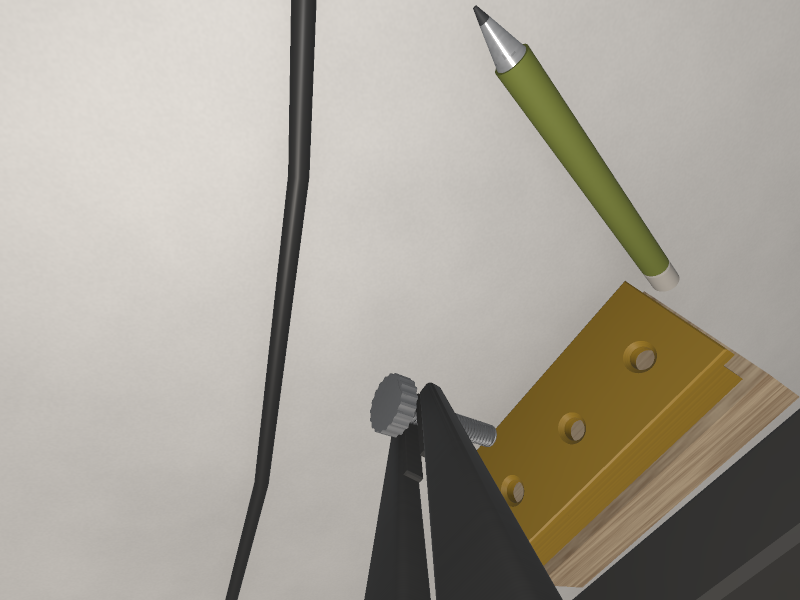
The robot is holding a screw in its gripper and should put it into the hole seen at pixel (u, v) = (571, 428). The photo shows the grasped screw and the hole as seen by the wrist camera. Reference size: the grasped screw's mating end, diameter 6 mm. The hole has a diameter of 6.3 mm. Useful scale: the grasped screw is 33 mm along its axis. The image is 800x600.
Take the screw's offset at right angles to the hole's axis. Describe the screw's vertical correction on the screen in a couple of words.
Move it up
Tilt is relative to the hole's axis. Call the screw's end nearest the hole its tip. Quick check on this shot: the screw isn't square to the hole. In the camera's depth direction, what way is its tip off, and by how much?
Toward the camera, 5°
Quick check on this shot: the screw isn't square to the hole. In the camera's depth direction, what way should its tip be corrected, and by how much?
Away from the camera, 5°
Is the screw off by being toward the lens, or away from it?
Away from the lens, 9.5 mm.
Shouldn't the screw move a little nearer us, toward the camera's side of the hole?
Yes
